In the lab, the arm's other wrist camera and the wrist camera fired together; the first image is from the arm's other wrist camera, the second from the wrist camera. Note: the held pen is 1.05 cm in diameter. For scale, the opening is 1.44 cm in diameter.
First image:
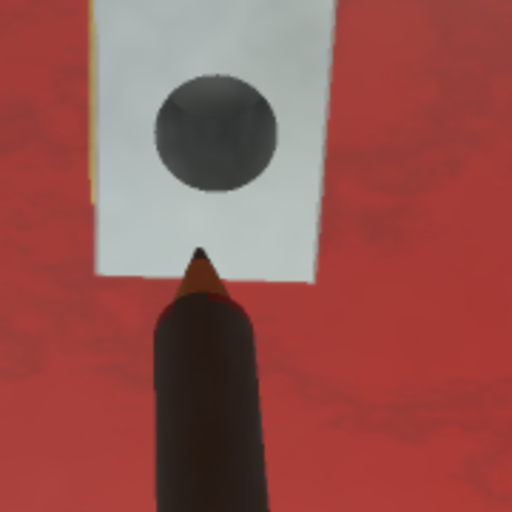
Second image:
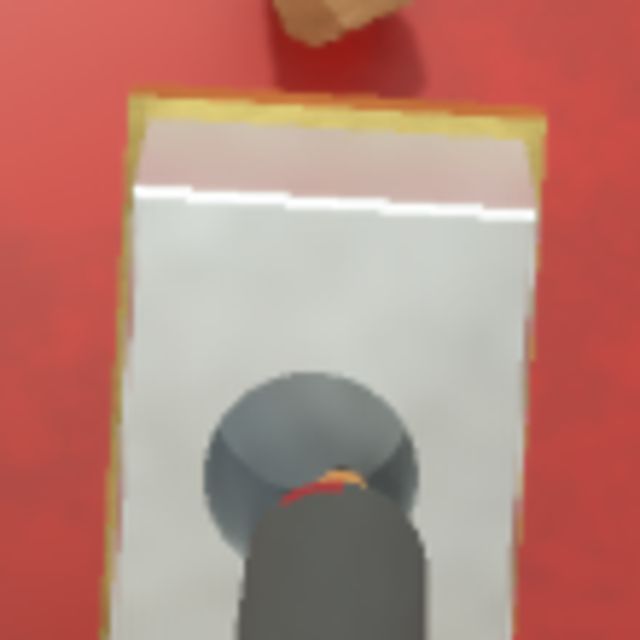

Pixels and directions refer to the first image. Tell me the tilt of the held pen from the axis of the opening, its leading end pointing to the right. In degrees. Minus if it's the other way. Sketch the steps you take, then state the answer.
Leading end at x=199, y=251
30 mm back along its center line: x=206, y=393
If it were straight, that would be at x=200, y=394
The difference has a component of 6.4 px to the right
At about 9.95 px/mm, that's 6.4 / 9.95 = 0.6 mm
Its tail end leans asin(0.6 / 30) = 1° that way, so its leading end points to the left
Final answer: -1
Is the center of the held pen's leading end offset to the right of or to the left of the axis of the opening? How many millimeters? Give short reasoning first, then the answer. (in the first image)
Leading end at x=199, y=251, opening at x=216, y=134
Gap along the axis ≈ 17.5 mm
Pushed straight in, it lands at x=199, y=180
Its miss has a component of 17.5 px to the left
Scale that way ≈ 8.54 px/mm
Offset = 17.5 / 8.54 = 2.0 mm
Final answer: Left, 2.0 mm
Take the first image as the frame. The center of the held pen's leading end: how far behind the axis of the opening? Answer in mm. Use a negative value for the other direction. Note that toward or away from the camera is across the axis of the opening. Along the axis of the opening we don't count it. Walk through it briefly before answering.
The first image: leading end at x=199, y=251, opening at x=216, y=134
The second image: leading end at x=342, y=472, opening at x=310, y=477
Let g be the gap along the axis, d the offset away from the first image's camera, and s the offset to the right in the first image
s ≈ -2.1 mm
In the first image it looks 12.4 mm out along the axis: 0.42 g + 0.91 d + 0.01 s = 12.4
In the second image it looks -0.4 mm out along the axis: 0.29 g - 0.96 d + 0.01 s = -0.4
Solving: g = 17.4 mm, d = 5.6 mm
Final answer: 5.6
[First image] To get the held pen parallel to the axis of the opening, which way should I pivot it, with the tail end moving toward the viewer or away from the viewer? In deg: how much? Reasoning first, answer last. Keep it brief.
If it were straight, the held pen would be seen about 28° from end-on
It's seen about 27° from end-on
Its tail end leans 28 - 27 = 1° toward the viewer, so its leading end points away from the viewer
Final answer: Away, 1°
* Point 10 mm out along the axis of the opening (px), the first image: x=217, y=173
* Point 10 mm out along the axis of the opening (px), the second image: x=309, y=523
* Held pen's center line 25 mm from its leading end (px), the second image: x=333, y=604
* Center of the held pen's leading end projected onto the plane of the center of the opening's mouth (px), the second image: x=342, y=394
